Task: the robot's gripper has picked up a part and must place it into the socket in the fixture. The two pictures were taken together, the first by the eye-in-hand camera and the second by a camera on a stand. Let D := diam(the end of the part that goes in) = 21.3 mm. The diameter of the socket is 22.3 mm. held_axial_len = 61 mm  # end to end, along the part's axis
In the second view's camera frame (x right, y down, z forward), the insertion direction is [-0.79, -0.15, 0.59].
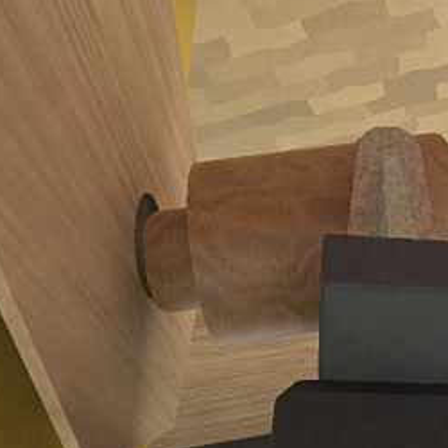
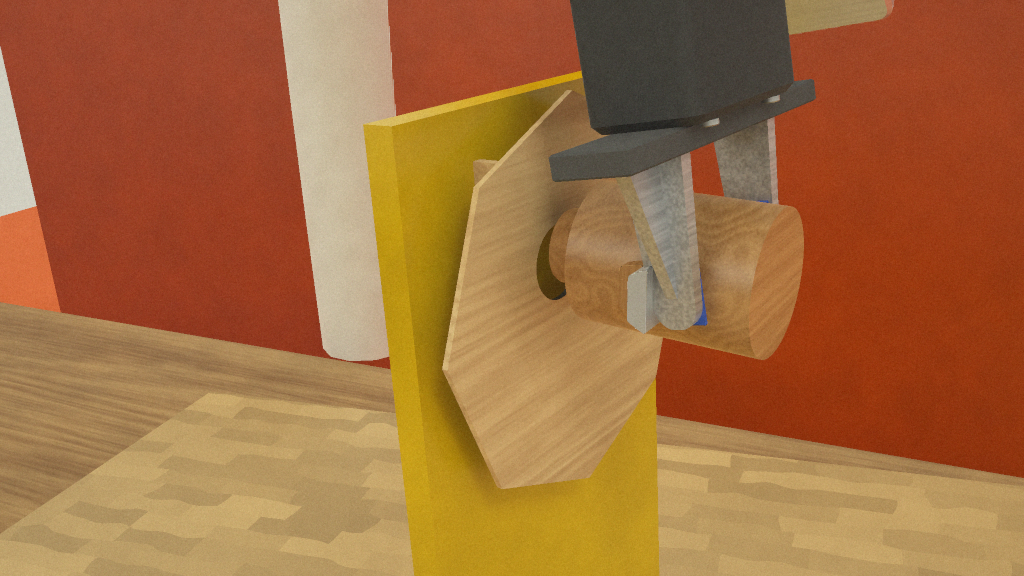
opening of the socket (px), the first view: (151, 245)
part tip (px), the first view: (160, 262)
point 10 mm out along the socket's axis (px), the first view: (200, 242)
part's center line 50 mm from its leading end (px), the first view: (395, 226)
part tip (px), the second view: (567, 244)
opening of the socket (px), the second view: (559, 261)
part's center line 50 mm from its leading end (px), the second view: (736, 276)
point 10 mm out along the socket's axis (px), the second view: (589, 266)
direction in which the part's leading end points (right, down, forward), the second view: [-0.84, -0.18, 0.52]
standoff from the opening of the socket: 2.5 mm
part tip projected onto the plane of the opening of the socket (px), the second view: (560, 243)
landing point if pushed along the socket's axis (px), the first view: (147, 263)

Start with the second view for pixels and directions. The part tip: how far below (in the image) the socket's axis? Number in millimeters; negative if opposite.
-5.0

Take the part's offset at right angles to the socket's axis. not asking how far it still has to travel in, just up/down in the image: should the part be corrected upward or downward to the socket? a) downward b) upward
a

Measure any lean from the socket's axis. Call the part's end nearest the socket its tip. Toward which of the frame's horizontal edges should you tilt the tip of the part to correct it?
Toward the bottom edge

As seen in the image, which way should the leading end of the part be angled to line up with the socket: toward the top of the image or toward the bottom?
bottom

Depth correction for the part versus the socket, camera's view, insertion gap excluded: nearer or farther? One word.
farther

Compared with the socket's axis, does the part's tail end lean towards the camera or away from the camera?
away

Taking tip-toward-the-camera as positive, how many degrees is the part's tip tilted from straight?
5 degrees

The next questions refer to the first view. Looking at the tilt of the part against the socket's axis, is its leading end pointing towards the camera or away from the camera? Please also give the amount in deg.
away, 1°

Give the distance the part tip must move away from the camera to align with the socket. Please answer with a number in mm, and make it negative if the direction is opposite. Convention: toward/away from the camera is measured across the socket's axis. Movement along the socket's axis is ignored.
3.4
